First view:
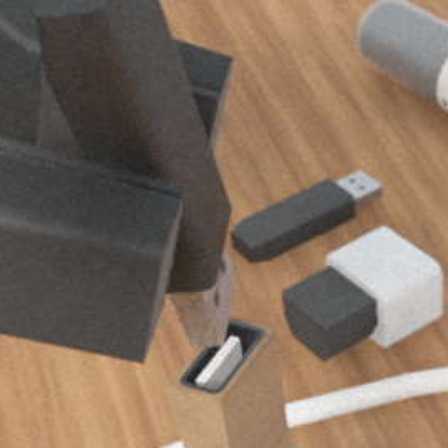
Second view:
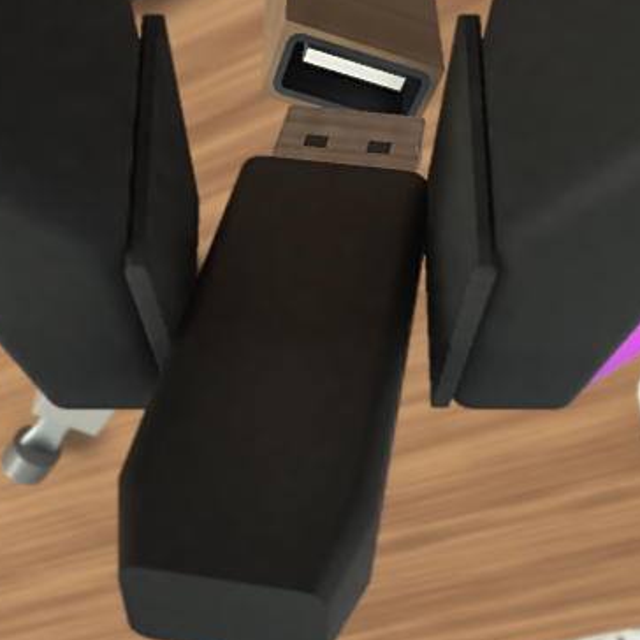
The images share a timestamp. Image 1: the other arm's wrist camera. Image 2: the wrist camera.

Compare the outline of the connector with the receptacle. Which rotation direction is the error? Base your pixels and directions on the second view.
Counterclockwise

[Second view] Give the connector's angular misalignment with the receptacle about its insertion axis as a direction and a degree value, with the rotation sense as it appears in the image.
anticlockwise 19.0 deg

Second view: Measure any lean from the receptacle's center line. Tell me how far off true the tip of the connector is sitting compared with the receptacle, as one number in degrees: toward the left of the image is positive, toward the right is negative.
-9.5°

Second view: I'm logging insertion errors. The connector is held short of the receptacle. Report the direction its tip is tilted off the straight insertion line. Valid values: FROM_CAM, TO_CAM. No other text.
FROM_CAM

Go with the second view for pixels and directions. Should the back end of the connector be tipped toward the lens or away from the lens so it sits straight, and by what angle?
Away from the lens, 6.3°

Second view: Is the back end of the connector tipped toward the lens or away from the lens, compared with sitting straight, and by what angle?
Toward the lens, 6.3°
